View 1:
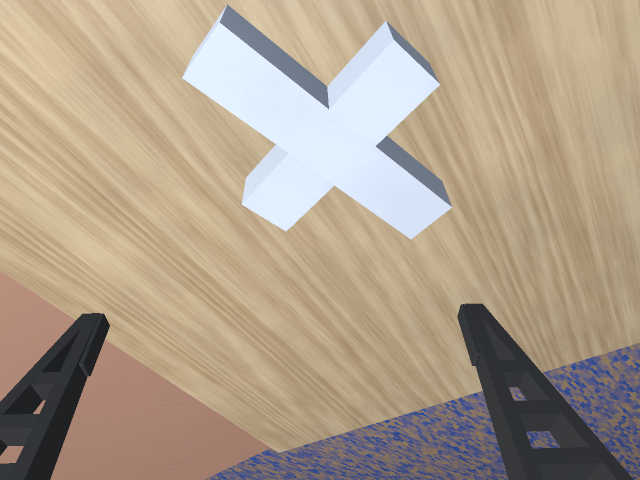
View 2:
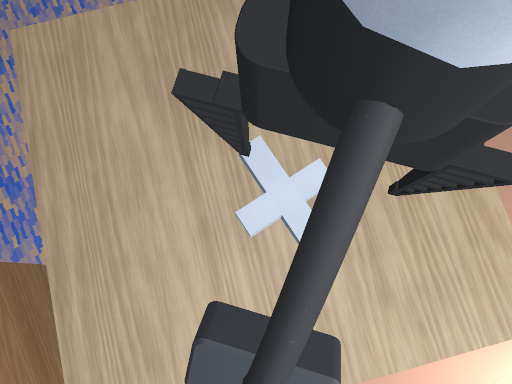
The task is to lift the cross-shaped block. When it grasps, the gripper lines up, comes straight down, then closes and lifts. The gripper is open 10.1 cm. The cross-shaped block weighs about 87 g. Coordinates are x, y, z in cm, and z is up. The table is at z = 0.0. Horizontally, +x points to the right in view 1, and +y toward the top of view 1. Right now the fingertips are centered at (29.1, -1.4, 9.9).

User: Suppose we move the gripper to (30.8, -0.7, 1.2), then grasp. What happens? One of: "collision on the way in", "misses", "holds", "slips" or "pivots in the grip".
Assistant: holds

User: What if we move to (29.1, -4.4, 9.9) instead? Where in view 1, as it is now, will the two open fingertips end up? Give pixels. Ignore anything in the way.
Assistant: (134, 377) and (440, 369)

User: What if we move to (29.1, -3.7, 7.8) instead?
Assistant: (146, 312) and (431, 304)

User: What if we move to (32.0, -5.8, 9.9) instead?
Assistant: (227, 397) and (515, 389)

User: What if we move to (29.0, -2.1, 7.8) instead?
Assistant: (129, 282) and (434, 274)
